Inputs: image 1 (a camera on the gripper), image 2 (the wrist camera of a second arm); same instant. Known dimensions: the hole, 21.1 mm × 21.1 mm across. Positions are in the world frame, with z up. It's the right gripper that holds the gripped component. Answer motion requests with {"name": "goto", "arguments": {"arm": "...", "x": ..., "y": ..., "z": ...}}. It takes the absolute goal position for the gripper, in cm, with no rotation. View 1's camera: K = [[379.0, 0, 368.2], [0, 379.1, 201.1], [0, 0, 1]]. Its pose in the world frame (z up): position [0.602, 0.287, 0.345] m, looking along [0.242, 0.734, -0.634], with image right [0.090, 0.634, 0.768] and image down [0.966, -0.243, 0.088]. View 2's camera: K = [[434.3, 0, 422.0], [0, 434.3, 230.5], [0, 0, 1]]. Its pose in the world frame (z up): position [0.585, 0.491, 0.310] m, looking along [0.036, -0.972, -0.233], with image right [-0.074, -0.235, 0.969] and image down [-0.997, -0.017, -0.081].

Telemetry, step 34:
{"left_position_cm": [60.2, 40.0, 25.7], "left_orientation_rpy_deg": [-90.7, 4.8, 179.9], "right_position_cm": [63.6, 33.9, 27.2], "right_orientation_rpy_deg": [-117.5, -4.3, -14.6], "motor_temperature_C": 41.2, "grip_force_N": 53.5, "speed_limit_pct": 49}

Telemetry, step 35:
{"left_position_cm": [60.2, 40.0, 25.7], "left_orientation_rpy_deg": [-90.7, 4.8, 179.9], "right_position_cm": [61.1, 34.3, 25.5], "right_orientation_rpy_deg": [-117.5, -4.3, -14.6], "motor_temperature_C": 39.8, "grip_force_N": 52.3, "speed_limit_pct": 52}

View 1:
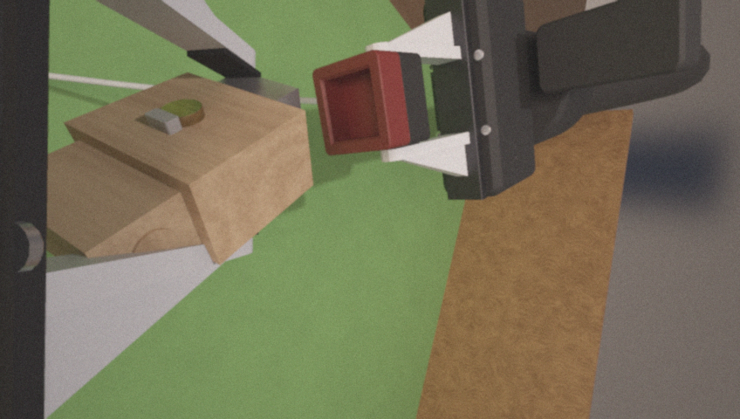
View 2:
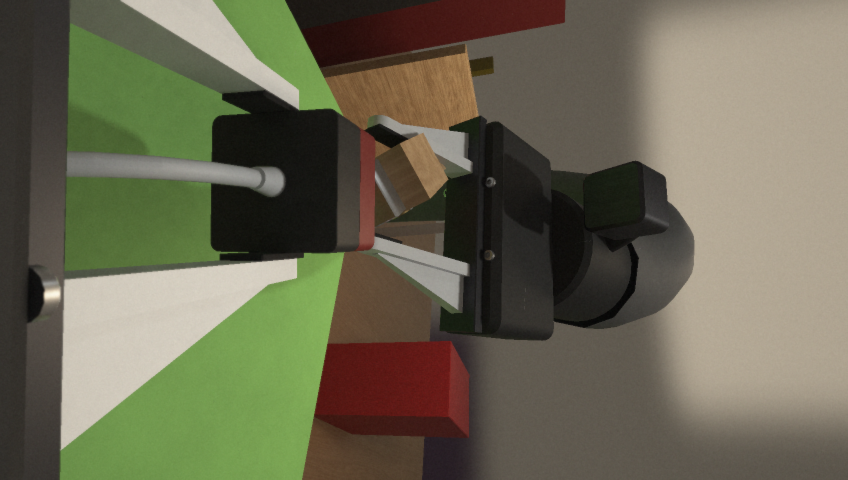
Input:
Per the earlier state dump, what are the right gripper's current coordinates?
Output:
[61.1, 34.3, 25.5]
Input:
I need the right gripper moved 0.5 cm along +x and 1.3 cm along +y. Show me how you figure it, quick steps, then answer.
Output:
Now at [61.1, 34.3, 25.5]
Move by [0.5, 1.3, 0.0]
x: 61.1 + 0.5 = 61.6
y: 34.3 + 1.3 = 35.6
z: 25.5 + 0.0 = 25.5
Final answer: {"name": "goto", "arguments": {"arm": "right", "x": 61.6, "y": 35.6, "z": 25.5}}
